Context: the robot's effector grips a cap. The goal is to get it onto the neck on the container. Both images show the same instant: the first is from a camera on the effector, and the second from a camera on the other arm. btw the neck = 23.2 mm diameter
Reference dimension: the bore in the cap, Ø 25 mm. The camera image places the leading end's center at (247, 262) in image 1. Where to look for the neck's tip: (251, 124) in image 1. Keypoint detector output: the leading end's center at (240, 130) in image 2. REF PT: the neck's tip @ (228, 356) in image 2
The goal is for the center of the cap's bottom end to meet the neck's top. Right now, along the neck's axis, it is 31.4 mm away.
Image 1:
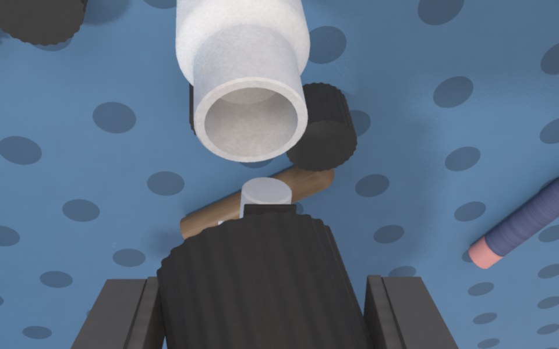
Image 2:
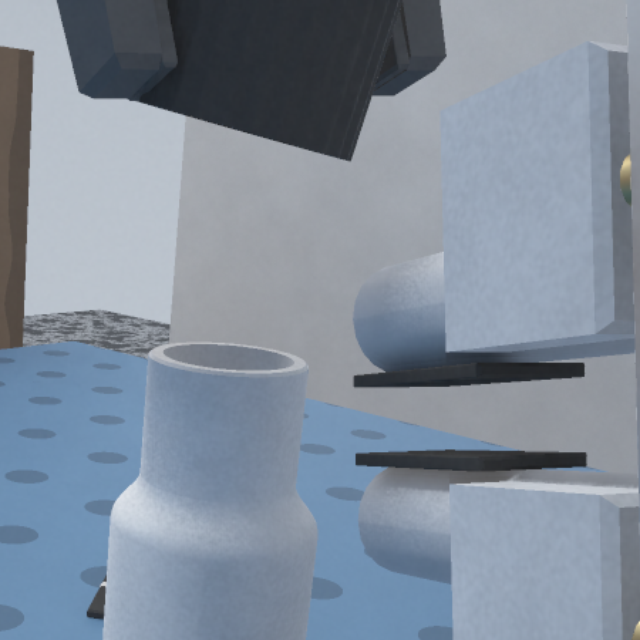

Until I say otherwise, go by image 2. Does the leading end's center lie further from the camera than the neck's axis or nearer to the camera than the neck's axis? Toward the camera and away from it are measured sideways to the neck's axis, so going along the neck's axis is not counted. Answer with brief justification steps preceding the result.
Image 2: leading end at (240, 130), neck at (228, 356)
Image 1: leading end at (247, 262), neck at (251, 124)
Let g be the gap along the axis, d the offset away from image 2's camera, and s the offset to the right in image 2
s ≈ -1.2 mm
In image 2 it looks 30.1 mm out along the axis: 0.98 g + 0.18 d = 30.1
In image 1 it looks 23.0 mm out along the axis: 0.68 g - 0.6 d + 0.43 s = 23.0
Solving: g = 31.4 mm, d = -3.6 mm
=> nearer
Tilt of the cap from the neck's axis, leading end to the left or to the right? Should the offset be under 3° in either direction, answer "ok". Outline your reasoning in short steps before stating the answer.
Leading end at (240, 130)
10 mm back along its center line: (262, 53)
If it were straight, that would be at (246, 51)
The difference has a component of 15.5 px to the right
At about 7.67 px/mm, that's 15.5 / 7.67 = 2.0 mm
Its tail end leans asin(2.0 / 10) = 12° that way, so its leading end points to the left
=> left
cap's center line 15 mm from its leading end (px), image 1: (269, 347)
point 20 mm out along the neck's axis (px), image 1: (259, 199)
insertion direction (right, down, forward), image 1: [-0.10, -0.74, 0.67]
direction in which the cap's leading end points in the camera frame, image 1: [-0.26, -0.80, 0.55]
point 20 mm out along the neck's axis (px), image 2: (241, 216)
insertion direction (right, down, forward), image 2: [-0.06, 0.96, 0.26]
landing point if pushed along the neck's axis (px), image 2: (219, 361)
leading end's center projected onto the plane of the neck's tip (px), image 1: (237, 134)
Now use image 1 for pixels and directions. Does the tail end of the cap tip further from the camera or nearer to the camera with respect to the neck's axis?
further
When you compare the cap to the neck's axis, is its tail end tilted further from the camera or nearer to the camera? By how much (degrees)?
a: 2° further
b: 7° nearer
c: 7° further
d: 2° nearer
c
